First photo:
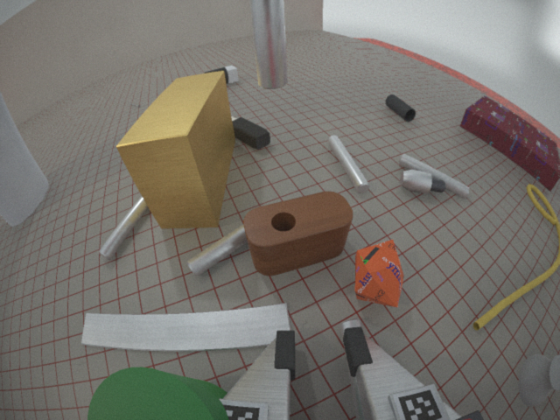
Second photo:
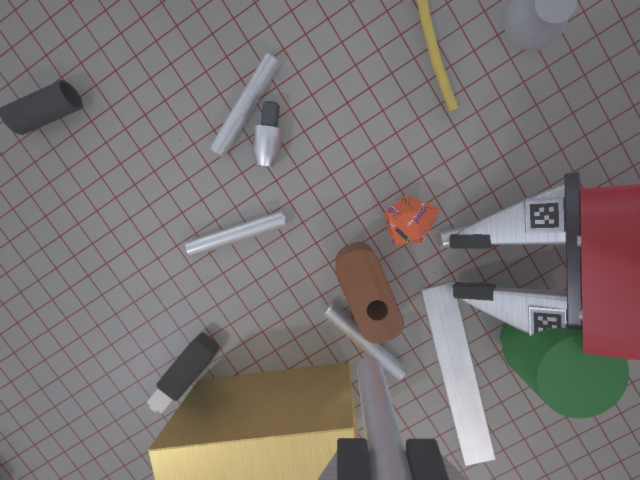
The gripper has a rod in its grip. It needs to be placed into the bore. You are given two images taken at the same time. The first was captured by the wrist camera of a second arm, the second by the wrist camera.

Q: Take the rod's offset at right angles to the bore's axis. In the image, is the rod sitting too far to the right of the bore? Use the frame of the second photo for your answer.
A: No
